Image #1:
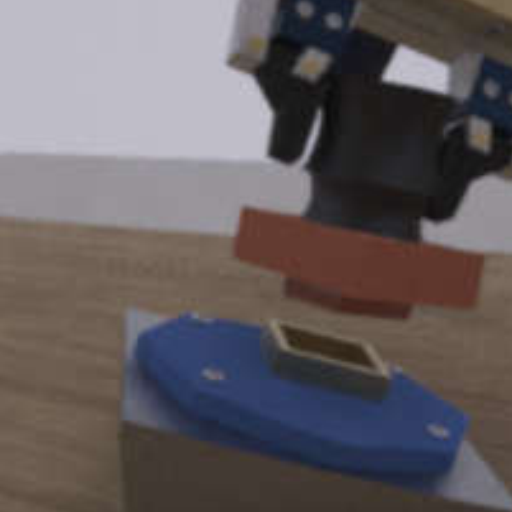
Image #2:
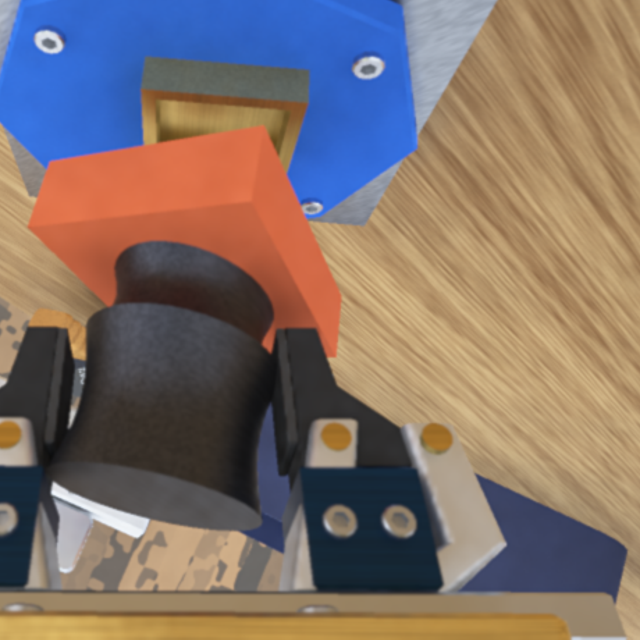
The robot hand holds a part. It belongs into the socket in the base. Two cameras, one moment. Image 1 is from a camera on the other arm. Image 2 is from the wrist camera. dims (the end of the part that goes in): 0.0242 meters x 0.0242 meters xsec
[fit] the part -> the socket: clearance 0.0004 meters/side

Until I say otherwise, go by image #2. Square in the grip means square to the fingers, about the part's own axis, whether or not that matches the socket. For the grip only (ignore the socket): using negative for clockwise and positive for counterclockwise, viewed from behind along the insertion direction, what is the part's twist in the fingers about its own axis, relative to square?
25°
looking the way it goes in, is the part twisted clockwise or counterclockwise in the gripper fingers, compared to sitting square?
counterclockwise
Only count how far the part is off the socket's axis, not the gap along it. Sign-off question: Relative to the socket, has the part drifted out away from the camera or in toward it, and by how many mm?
Out away from the camera, 4.1 mm
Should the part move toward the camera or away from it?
toward
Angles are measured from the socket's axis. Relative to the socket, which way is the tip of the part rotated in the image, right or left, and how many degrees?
Right, 5 degrees
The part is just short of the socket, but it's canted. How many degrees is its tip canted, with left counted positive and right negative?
-5°
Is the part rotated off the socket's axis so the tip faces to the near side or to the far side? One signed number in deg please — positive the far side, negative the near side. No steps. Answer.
+6
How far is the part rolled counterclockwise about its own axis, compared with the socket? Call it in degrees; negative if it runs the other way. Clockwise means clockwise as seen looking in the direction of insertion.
+26
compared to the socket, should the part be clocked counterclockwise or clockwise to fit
clockwise
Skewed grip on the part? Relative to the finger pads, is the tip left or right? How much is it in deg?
right, 11°
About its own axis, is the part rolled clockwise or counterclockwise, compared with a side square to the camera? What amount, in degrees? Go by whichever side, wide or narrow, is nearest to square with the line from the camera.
counterclockwise, 28°
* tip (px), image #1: (345,307)
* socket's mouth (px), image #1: (327,346)
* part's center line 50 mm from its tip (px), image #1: (382,119)
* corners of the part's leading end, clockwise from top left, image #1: (284,295), (351,302), (406,320), (338,313)
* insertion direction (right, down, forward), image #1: [-0.30, 0.95, 0.03]
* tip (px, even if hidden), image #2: (213,208)
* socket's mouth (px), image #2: (218,144)
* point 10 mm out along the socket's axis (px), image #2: (214,187)
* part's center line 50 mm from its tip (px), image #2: (165,450)
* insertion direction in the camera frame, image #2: [0.09, -0.93, 0.35]
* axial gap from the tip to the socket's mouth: 12.3 mm
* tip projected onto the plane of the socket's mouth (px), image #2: (217,155)
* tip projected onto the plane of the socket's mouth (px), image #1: (330,351)
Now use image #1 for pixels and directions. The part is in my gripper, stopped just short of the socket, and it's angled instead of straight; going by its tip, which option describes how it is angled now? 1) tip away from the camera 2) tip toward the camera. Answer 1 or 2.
2
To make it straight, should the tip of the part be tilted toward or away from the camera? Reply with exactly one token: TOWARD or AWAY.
AWAY
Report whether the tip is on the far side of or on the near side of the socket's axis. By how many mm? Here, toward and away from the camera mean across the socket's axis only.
near side, 4.0 mm
